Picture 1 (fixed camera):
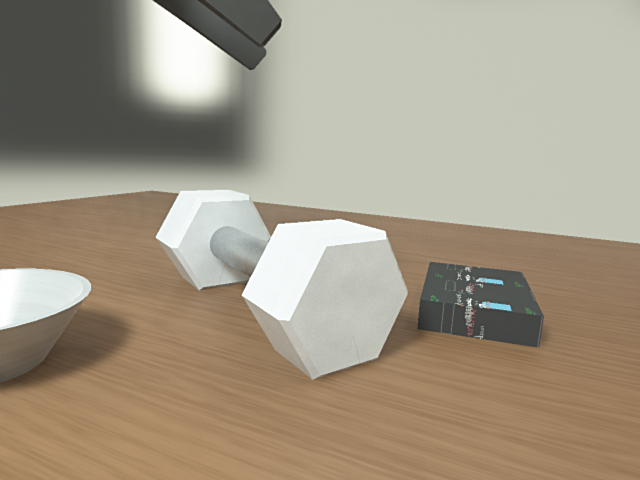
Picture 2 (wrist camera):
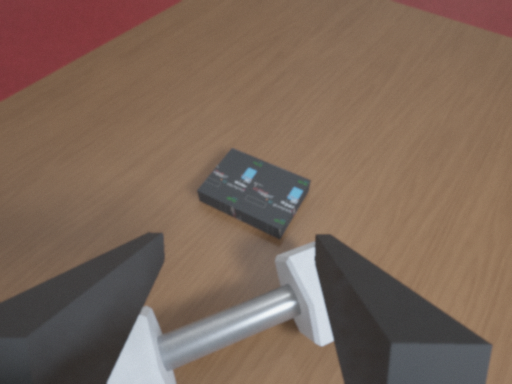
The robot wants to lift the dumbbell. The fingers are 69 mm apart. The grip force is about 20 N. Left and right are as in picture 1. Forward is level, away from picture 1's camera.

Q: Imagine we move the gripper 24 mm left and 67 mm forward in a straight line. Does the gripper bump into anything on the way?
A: No.
